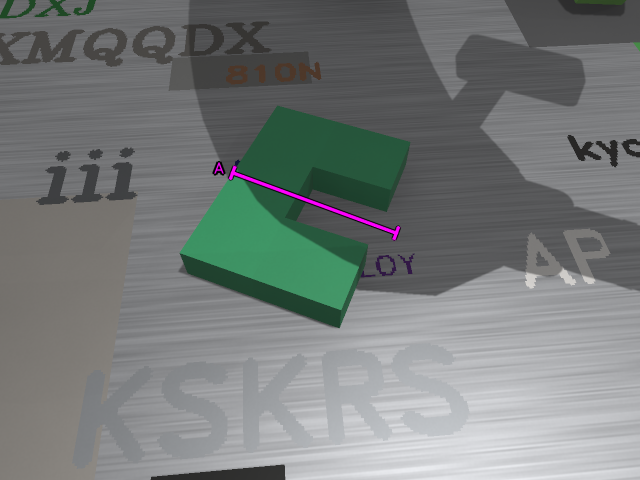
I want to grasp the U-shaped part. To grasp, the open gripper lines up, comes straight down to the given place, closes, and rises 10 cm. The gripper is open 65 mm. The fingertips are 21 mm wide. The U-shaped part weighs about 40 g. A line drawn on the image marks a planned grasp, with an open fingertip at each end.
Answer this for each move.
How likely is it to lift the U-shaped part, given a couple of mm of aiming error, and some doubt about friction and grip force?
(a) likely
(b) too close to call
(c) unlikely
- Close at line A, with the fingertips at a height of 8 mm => a
